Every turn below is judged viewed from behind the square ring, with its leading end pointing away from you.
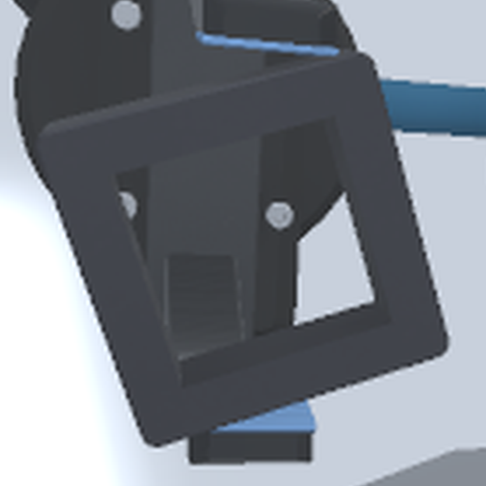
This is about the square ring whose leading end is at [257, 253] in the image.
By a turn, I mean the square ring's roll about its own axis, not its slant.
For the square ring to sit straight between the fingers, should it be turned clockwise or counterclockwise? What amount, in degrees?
counterclockwise, 19.4 deg
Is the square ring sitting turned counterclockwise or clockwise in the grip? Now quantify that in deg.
clockwise, 19.4 deg
